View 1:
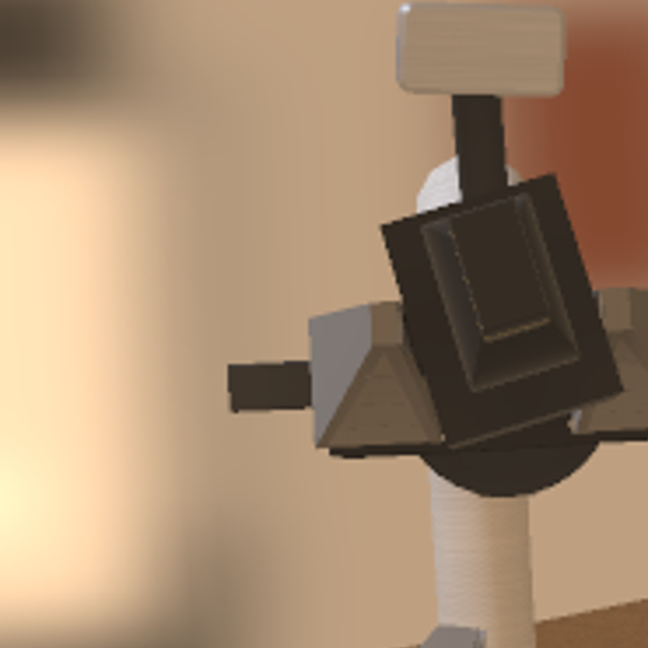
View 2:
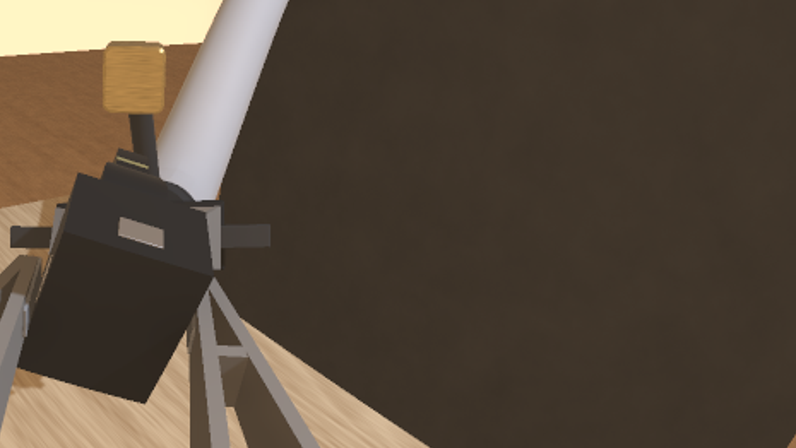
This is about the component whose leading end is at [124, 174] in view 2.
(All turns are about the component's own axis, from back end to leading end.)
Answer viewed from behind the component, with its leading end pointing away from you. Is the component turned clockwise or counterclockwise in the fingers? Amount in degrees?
Clockwise, 14 degrees
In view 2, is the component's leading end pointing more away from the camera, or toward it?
Away
